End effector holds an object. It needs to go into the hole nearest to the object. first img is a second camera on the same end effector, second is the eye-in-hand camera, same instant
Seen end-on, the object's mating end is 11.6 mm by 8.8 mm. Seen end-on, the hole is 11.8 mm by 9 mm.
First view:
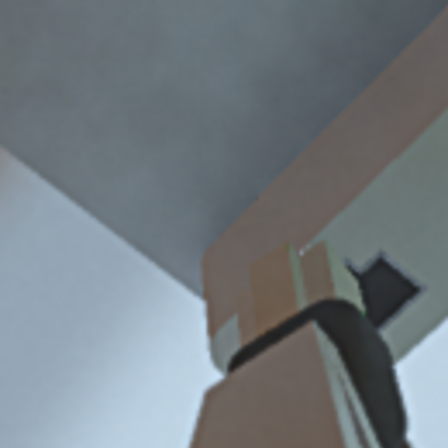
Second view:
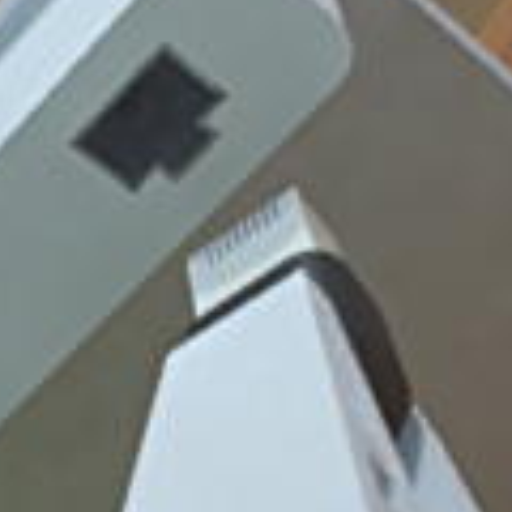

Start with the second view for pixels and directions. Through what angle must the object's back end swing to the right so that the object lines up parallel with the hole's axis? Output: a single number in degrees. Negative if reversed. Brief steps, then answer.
Tip at (260, 248)
10 mm back along its center line: (275, 302)
If it were straight, that would be at (273, 305)
The difference has a component of 2.3 px to the right
At about 11.91 px/mm, that's 2.3 / 11.91 = 0.2 mm
Its back end leans asin(0.2 / 10) = 1° that way, so its tip points to the left
So: -1
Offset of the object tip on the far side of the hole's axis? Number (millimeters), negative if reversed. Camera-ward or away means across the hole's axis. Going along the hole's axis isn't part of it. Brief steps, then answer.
The second view: tip at (260, 248), hole at (148, 119)
The first view: tip at (295, 287), hole at (364, 306)
Let g be the gap along the axis, d the offset away from the second view's camera, and s the offset to the right in the second view
s ≈ 7.9 mm
In the second view it looks 12.7 mm out along the axis: 0.42 g + 0.91 d - 0.05 s = 12.7
In the first view it looks -4.1 mm out along the axis: 0.51 g - 0.85 d - 0.11 s = -4.1
Solving: g = 10.0 mm, d = 9.8 mm
So: 9.8
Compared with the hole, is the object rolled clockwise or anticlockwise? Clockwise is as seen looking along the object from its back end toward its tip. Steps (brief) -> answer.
Across its tip, its midline runs from (207, 284) to (314, 212)
Matched to the hole, that would run from (216, 292) to (305, 203)
So it's rolled about 12° clockwise
So: clockwise
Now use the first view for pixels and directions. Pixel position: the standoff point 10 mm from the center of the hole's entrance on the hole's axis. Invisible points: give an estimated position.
(377, 350)
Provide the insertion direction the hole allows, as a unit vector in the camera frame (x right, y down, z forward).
[0.01, -0.56, 0.83]
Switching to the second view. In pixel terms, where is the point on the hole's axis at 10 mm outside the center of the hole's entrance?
(154, 168)
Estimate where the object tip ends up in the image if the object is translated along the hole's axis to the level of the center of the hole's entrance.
(249, 197)
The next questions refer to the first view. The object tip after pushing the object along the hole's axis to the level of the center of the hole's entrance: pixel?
(287, 245)
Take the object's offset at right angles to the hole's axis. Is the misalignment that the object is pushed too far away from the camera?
No
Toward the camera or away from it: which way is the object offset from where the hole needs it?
Toward
